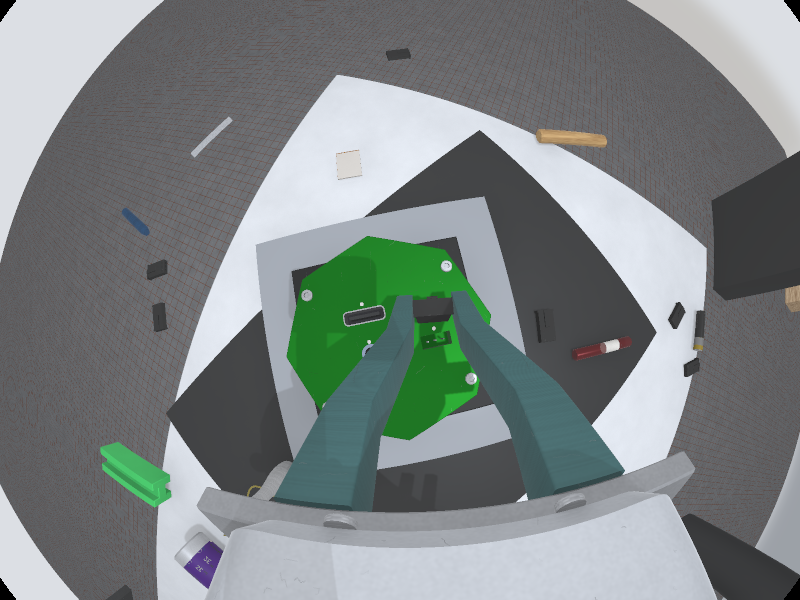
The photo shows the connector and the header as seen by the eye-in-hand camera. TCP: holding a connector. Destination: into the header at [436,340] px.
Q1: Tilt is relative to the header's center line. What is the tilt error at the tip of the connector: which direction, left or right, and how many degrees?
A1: Right, 5°
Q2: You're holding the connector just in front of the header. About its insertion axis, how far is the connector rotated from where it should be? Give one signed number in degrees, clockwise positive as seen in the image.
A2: +8°
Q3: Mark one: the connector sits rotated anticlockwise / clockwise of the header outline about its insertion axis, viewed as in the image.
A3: clockwise
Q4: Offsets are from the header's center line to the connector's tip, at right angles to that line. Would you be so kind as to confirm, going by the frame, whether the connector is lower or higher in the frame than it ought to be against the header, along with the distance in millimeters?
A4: Higher, 12 mm
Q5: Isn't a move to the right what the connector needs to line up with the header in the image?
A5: Yes
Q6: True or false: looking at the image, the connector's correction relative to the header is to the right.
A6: True
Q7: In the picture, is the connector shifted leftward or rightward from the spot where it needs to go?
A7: It's shifted leftward.
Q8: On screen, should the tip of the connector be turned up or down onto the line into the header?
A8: up
